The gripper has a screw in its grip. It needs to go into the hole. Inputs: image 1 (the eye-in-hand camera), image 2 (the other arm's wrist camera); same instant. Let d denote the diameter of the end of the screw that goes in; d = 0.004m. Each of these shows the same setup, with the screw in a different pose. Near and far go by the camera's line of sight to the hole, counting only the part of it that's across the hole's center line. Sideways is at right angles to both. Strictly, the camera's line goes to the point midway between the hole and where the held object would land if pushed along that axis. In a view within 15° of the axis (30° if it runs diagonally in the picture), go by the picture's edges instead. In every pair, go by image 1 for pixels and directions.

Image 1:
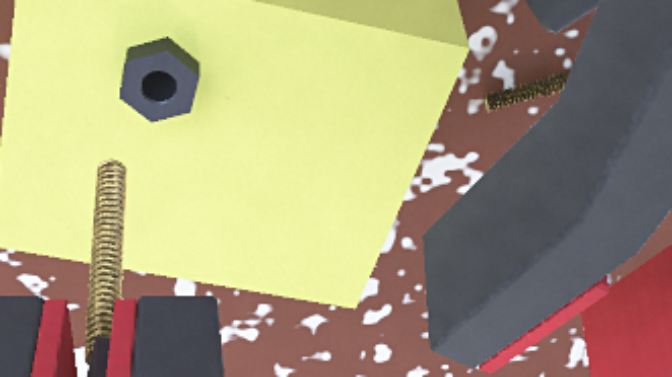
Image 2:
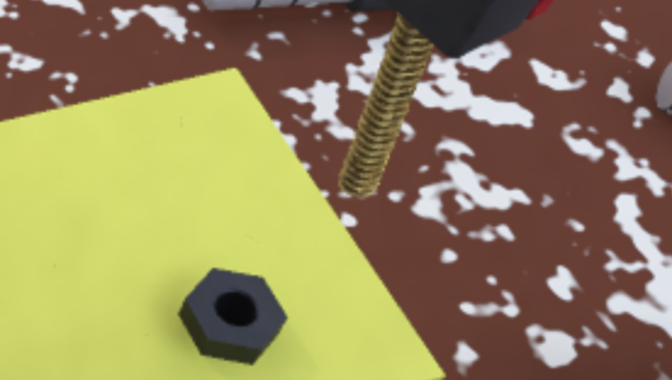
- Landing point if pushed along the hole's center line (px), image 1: (122, 66)

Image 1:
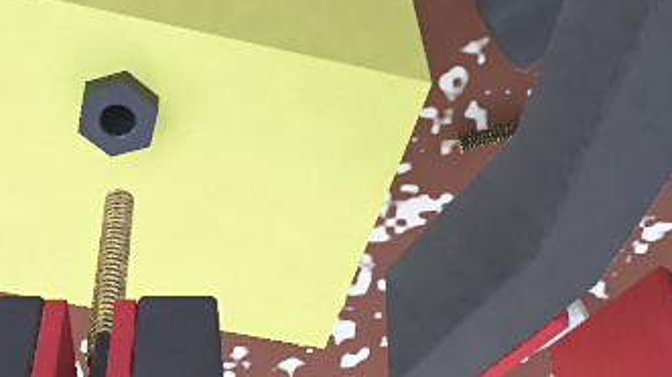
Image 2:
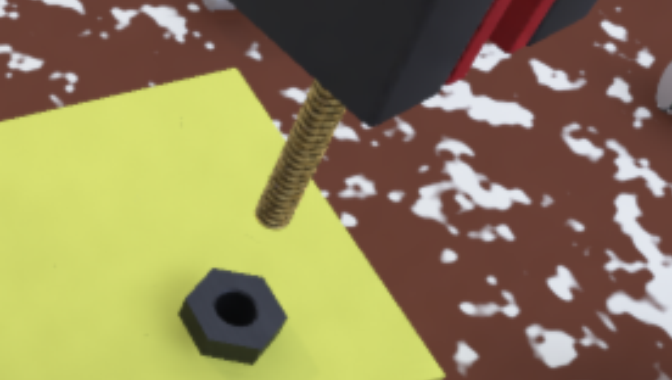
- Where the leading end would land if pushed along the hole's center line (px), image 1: (128, 122)

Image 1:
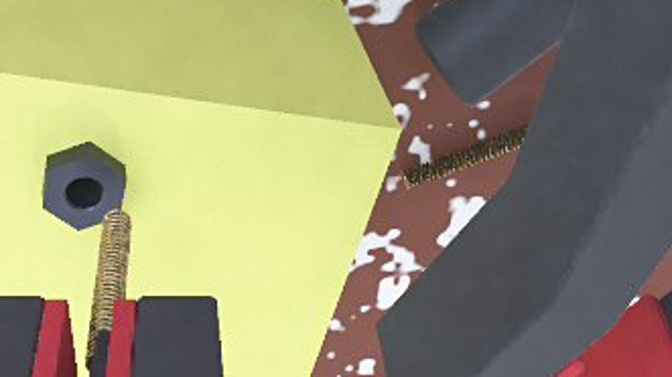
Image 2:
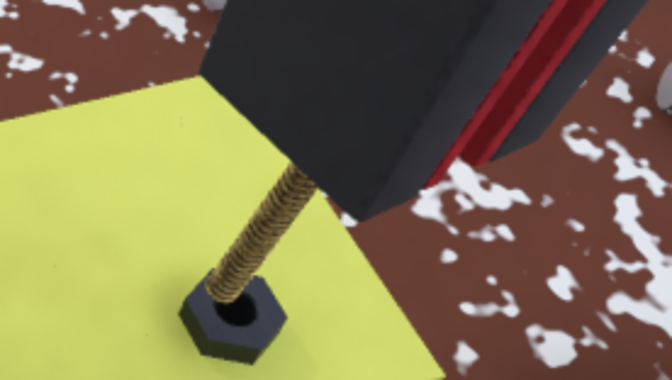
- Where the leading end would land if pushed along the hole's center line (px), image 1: (114, 195)

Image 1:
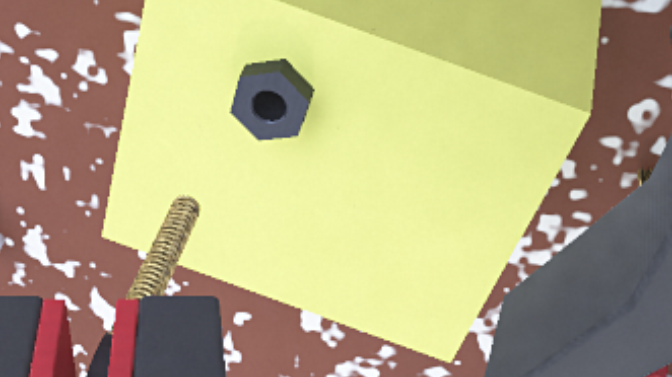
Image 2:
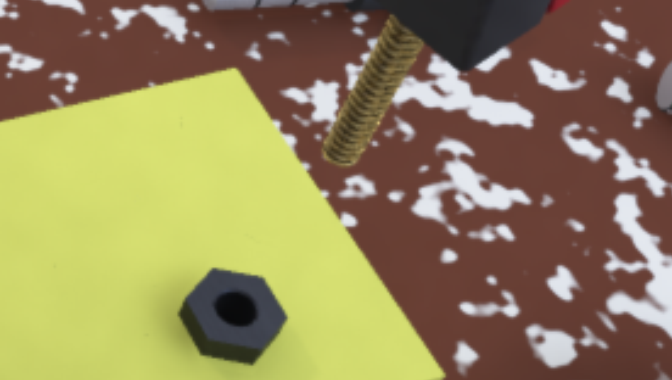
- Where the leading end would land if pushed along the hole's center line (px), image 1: (238, 101)

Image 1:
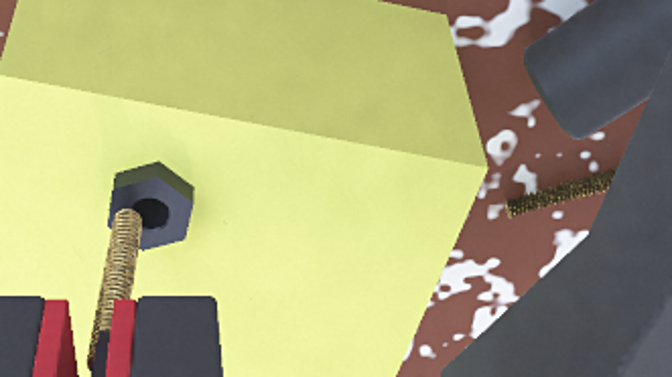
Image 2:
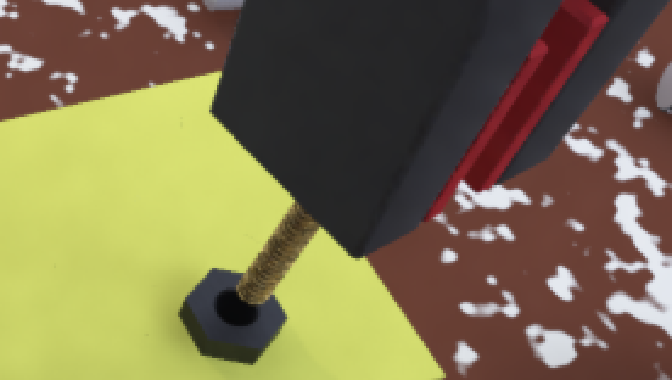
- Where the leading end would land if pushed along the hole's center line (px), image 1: (128, 219)

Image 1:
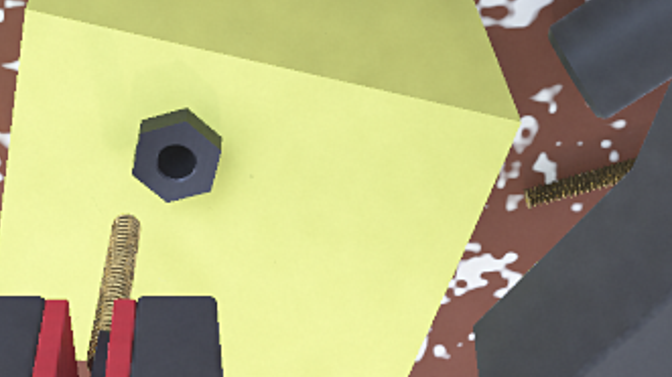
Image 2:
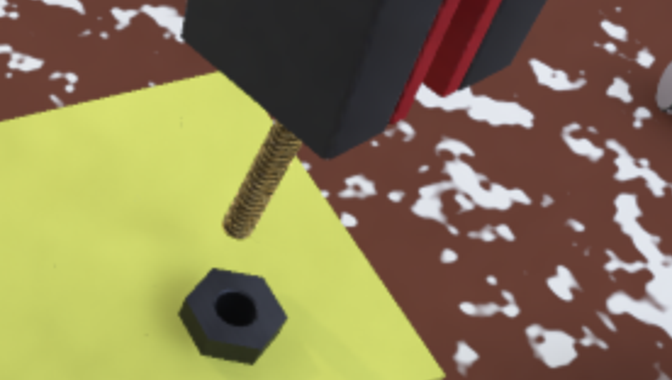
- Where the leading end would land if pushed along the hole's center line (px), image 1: (127, 218)
